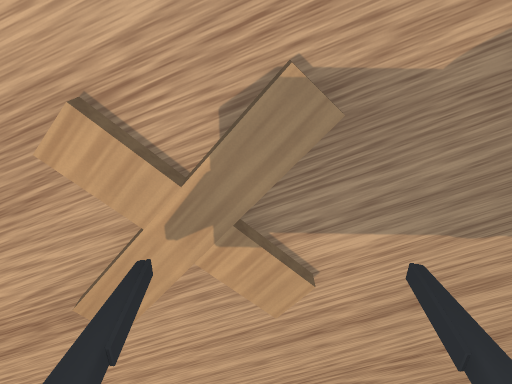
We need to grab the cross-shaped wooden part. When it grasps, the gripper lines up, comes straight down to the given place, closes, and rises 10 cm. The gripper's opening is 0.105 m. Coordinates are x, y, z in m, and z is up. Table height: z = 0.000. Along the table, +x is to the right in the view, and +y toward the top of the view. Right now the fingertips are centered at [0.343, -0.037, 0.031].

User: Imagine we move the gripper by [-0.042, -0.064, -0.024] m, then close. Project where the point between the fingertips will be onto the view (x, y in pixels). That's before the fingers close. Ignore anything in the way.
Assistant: [197, 329]

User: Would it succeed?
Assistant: No

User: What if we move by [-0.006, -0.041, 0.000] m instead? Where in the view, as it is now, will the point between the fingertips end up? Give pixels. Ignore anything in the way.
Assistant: [263, 338]

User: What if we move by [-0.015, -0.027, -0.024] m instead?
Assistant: [247, 280]

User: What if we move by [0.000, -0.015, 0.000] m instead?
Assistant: [278, 296]
